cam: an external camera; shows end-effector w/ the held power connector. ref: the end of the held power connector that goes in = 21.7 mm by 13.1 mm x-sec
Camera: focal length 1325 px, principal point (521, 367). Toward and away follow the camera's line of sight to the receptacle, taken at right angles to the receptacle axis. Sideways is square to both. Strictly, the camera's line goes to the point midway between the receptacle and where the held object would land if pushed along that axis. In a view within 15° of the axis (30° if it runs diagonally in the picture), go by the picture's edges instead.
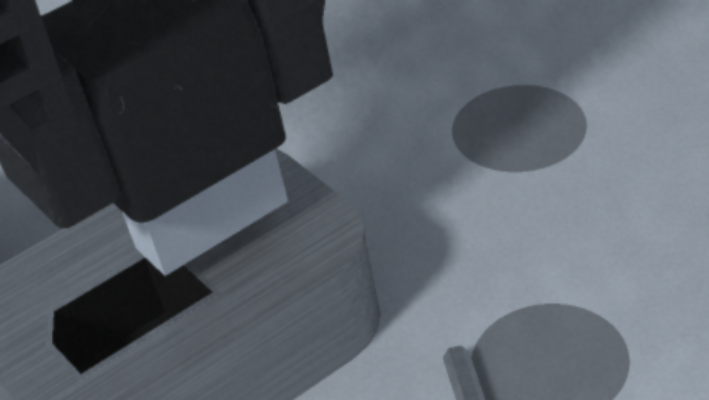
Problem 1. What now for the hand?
Shift the held power connector 15.2 mm left and 8.5 mm towards the camera. Then slide it straight in.
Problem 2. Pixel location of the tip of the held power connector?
(203, 217)
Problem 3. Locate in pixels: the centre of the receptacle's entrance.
(123, 308)
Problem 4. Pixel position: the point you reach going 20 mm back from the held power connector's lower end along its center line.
(169, 110)
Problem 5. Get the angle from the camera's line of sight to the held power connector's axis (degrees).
49
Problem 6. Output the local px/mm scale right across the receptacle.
7.2
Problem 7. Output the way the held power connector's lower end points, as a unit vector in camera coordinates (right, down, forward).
[0.05, 0.64, 0.76]
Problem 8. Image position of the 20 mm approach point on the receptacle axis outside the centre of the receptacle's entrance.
(81, 206)
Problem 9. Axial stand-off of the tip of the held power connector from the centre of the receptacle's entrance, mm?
4.4 mm
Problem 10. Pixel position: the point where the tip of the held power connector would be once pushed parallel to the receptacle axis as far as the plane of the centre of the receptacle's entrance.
(210, 238)
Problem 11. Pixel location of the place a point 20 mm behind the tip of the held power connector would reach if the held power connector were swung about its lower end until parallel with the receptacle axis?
(169, 110)
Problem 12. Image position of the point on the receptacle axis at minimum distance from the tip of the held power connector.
(115, 287)
